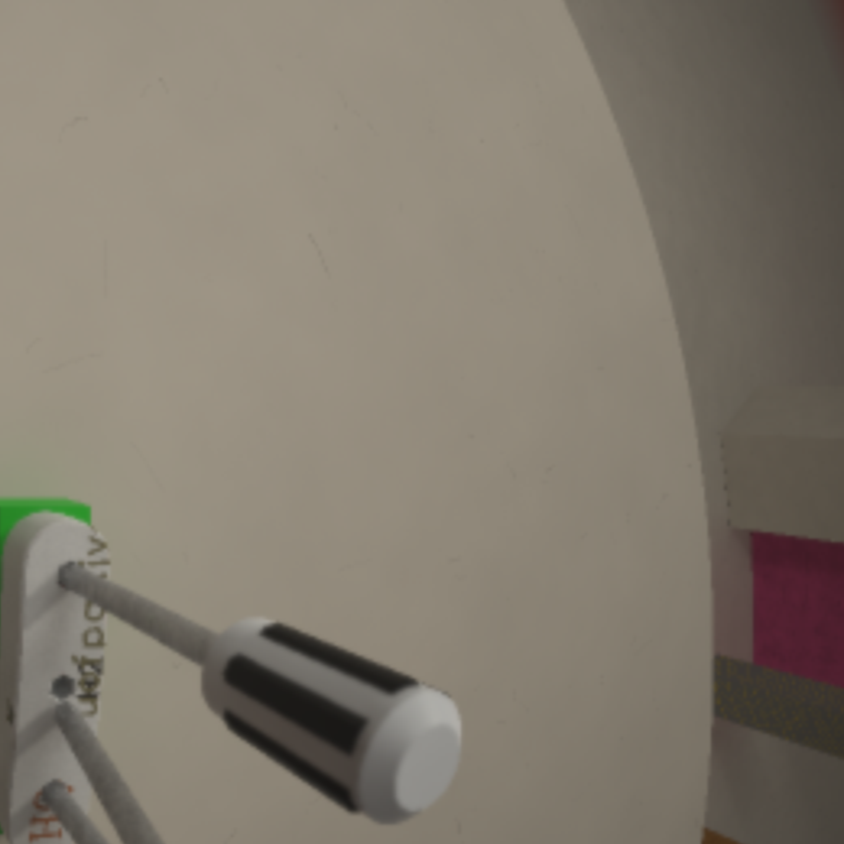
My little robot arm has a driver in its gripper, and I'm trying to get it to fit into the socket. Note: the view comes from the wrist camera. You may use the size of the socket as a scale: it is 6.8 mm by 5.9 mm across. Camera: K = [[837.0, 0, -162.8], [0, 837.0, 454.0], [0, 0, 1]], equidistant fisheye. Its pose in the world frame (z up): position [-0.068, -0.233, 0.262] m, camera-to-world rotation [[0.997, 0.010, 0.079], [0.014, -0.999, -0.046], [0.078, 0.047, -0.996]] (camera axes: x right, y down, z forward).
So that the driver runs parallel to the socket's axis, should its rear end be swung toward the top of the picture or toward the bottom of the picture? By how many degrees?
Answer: 0°

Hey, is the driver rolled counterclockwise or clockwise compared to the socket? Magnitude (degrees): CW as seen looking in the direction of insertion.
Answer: Hard to tell from this view: somewhere between 10° clockwise and 23° counterclockwise. A closer look or another angle would help.

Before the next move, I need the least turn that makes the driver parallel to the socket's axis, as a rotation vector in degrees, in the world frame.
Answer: [0, 7, 0]

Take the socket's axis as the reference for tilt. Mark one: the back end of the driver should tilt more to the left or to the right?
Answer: right

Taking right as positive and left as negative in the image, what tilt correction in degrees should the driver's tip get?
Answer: -7°

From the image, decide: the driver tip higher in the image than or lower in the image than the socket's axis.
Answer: Lower

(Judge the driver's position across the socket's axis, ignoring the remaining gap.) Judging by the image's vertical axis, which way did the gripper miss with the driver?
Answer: Down

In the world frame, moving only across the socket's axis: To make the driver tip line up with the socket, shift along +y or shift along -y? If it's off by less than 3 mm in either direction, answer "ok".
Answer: +y
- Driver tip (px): (64, 711)
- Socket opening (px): (62, 688)
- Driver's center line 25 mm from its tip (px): (88, 750)
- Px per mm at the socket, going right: 3.8
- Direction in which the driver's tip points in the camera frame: [0.05, -0.05, 1.00]
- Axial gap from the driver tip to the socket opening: 2 mm
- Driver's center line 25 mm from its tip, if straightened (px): (102, 749)
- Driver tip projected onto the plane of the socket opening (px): (61, 708)
